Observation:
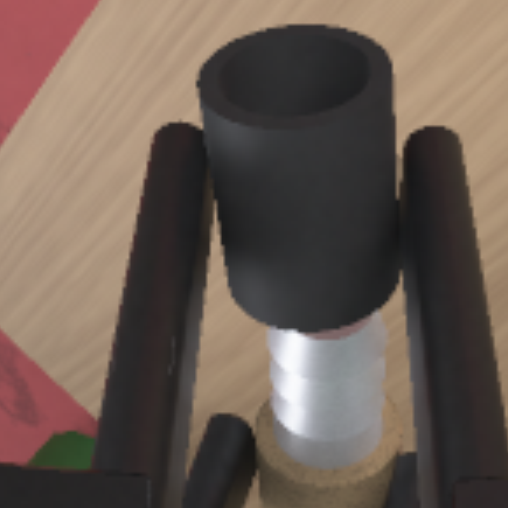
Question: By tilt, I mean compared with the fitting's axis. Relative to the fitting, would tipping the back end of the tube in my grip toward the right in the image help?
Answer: Yes

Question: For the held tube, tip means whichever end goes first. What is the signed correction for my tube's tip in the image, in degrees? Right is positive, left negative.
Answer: -3.3°

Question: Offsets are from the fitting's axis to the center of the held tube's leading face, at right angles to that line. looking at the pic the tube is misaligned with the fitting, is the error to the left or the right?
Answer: to the left

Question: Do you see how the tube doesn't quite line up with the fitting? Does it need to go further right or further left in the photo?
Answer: It needs to go further right.

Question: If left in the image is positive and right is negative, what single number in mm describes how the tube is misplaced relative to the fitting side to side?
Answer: +2 mm

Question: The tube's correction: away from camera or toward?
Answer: Away from the camera.

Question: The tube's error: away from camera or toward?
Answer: Toward the camera.

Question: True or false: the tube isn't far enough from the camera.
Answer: True
